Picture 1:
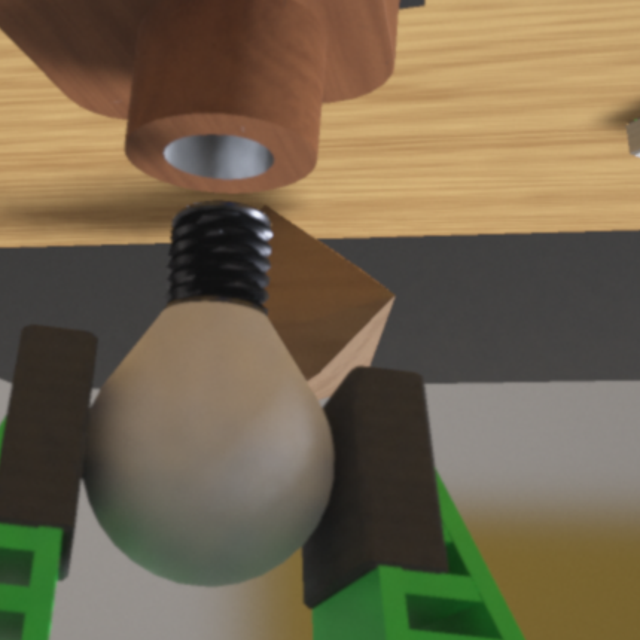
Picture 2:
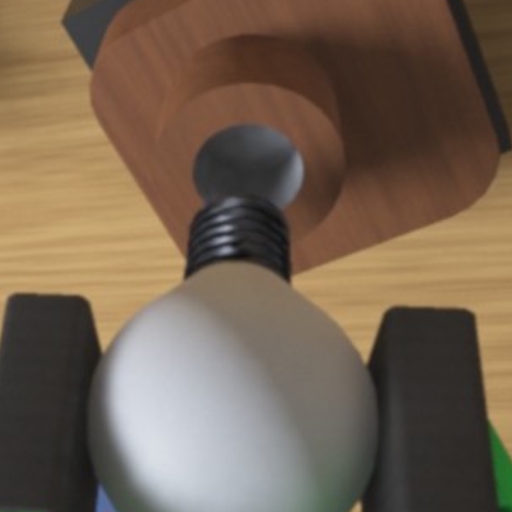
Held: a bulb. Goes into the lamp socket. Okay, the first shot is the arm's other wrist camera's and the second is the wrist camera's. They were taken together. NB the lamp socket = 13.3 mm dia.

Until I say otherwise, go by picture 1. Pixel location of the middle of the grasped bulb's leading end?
(221, 221)
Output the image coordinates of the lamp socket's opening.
(218, 158)
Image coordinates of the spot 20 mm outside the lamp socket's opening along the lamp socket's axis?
(202, 318)
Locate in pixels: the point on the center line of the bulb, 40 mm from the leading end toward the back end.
(196, 576)
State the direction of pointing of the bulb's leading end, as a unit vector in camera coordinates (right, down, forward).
[0.10, -0.96, 0.26]
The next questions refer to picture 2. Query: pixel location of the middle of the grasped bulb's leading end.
(239, 232)
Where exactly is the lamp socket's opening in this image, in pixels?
(247, 173)
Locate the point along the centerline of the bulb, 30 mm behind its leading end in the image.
(229, 442)
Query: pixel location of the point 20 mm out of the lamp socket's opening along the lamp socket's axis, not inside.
(244, 269)
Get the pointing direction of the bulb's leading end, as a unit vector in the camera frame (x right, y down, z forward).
[0.12, -0.70, 0.71]
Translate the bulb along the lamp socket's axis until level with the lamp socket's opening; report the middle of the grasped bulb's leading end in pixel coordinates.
(240, 192)
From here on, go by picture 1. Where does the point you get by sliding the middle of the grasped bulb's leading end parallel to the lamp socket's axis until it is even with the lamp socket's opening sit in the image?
(228, 150)
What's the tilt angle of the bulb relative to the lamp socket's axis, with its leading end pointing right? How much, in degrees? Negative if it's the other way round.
-1
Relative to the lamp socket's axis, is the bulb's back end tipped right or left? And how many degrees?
Right, 1°
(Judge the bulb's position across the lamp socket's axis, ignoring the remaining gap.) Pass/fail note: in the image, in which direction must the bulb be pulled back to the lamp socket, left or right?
Left
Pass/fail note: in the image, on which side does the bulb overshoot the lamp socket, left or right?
Right
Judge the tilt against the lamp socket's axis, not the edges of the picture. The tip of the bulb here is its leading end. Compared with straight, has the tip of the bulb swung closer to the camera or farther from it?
farther
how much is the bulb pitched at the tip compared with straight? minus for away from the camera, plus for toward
-6°
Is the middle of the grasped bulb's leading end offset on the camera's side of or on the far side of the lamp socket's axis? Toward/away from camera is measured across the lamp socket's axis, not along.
Camera's side
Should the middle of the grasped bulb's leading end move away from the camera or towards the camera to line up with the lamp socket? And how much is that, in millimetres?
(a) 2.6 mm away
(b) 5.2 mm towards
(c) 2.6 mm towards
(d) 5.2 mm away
a
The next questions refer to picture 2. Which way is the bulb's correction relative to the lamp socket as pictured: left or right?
Right
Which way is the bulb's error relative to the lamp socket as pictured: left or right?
Left
